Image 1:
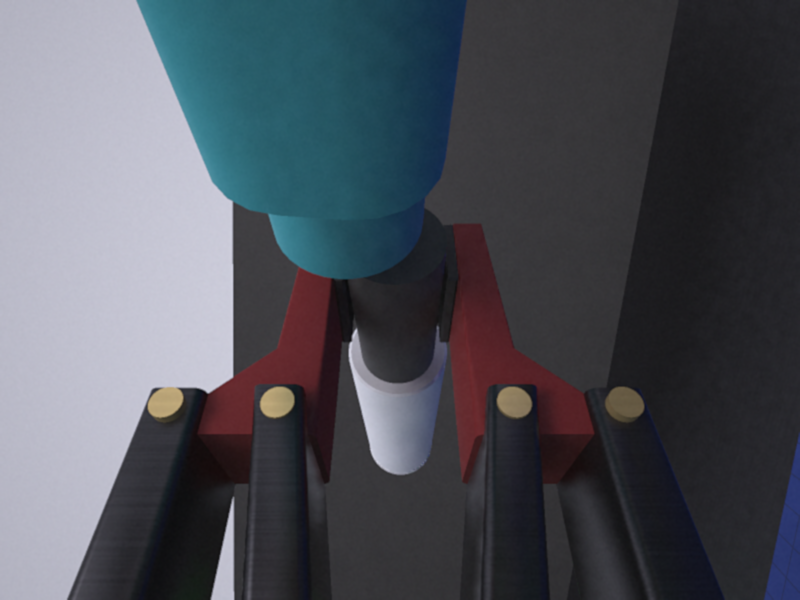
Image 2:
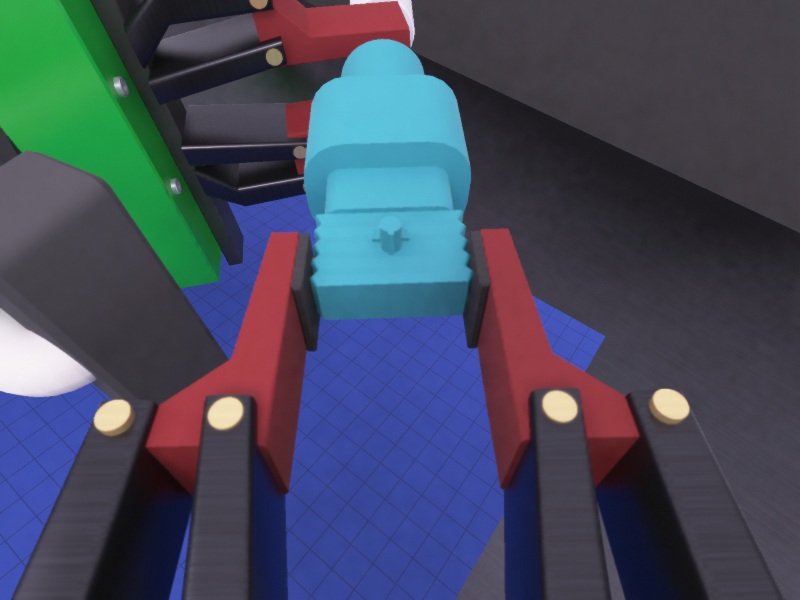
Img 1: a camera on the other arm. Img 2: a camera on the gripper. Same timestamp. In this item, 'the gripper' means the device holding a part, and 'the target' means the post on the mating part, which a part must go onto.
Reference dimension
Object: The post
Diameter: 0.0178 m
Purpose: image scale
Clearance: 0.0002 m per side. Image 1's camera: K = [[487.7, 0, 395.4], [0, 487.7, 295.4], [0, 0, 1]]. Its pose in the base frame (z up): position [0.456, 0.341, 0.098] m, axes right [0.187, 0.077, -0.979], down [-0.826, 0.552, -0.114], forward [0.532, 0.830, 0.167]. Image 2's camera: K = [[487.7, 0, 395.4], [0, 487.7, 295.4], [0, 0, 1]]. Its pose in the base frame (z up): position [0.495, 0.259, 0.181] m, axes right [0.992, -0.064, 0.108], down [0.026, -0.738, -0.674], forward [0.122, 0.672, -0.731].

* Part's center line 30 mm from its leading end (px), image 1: [330, 36]
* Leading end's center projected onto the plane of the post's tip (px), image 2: [382, 72]
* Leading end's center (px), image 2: [382, 81]
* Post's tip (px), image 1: [394, 240]
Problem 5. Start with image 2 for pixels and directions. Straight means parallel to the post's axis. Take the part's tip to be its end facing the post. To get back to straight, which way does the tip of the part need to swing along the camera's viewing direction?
Away from the camera
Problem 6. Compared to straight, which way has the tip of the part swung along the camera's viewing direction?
Toward the camera
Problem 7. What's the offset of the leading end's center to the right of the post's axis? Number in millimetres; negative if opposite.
+0.3
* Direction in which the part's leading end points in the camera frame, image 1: [-0.02, 0.53, 0.85]
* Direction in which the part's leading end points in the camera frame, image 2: [-0.04, -0.80, 0.60]
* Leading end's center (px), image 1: [348, 218]
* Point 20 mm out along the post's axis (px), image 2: [382, 134]
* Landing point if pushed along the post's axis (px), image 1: [351, 236]
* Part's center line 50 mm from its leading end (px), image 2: [388, 199]
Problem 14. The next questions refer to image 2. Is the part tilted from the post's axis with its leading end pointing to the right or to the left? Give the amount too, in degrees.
Left, 1 degree
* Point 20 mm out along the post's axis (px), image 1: [391, 148]
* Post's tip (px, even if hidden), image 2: [382, 96]
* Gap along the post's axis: 4.8 mm
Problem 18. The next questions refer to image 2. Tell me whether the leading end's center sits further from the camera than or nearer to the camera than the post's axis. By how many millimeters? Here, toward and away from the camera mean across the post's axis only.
Nearer, 7.3 mm
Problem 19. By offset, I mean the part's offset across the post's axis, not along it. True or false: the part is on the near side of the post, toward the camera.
True
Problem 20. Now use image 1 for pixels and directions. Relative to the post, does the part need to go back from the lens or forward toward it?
Forward toward the lens, 1.6 mm.
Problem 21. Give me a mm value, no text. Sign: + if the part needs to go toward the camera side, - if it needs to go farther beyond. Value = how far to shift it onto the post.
1.6
